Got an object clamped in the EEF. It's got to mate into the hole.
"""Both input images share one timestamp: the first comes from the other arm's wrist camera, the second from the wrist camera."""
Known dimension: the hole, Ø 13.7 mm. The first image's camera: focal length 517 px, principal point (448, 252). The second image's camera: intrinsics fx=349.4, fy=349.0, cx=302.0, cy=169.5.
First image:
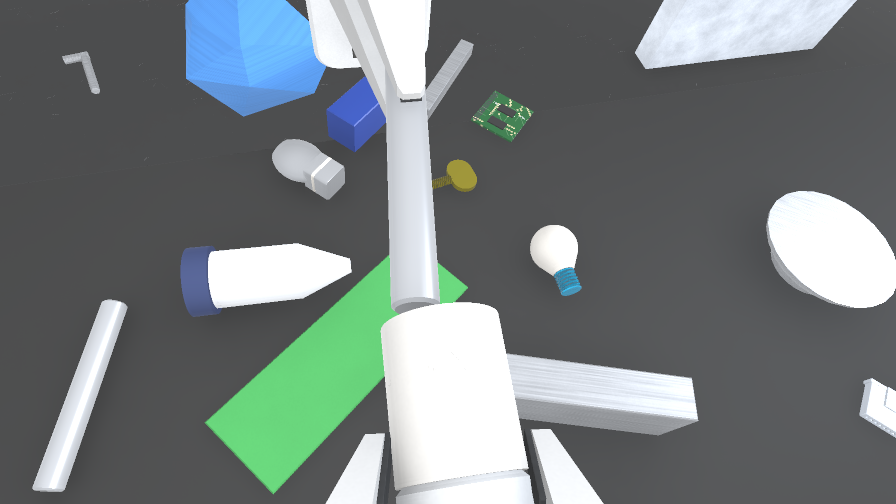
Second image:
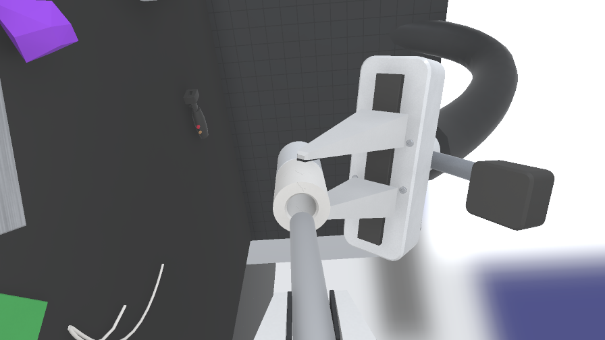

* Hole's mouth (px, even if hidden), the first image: (440, 324)
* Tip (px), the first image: (415, 309)
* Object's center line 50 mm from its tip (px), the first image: (407, 130)
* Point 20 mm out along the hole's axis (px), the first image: (428, 244)
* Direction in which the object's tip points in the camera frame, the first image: [0.07, 0.90, -0.43]
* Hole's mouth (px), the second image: (301, 208)
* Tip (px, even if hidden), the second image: (302, 222)
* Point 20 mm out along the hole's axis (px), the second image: (303, 231)
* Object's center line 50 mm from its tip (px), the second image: (309, 291)
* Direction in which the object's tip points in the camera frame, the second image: [-0.05, -0.29, 0.96]
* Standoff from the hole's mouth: 4.2 mm
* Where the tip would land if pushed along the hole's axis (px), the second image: (301, 217)
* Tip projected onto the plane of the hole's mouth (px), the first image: (418, 327)
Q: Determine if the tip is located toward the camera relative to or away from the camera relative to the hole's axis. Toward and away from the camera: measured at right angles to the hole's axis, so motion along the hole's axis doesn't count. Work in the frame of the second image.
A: Away
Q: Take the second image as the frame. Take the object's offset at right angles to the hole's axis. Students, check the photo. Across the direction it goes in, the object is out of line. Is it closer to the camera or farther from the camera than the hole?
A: Farther
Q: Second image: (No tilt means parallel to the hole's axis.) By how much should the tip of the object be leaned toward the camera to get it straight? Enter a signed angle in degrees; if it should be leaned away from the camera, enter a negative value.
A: 4°
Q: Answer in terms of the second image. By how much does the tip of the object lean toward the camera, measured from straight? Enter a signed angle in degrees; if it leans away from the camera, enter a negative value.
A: -4°
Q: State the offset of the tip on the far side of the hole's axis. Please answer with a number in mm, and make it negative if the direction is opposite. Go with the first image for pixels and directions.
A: -0.4
